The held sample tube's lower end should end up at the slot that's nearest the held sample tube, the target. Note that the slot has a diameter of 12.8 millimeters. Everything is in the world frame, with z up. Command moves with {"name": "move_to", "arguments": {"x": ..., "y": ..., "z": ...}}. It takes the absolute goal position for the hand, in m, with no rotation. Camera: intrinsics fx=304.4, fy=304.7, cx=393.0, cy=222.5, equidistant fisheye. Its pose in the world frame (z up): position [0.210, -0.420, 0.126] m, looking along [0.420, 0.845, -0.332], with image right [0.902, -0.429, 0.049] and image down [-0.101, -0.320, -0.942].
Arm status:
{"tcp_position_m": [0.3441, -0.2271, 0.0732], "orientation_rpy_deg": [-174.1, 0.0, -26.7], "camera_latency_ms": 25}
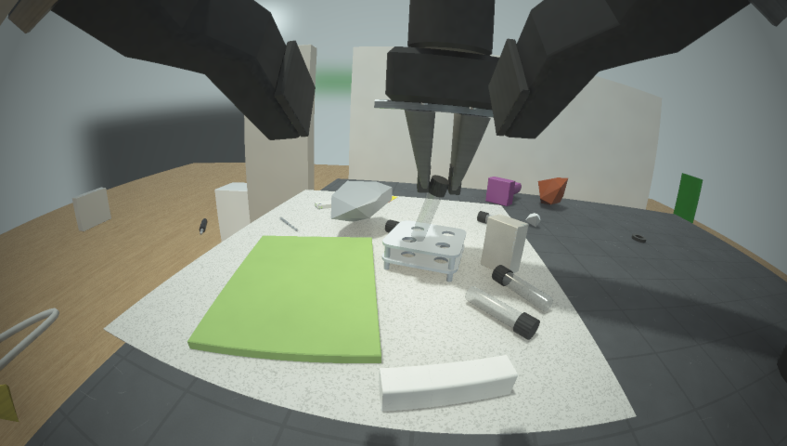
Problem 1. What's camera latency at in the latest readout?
25 ms
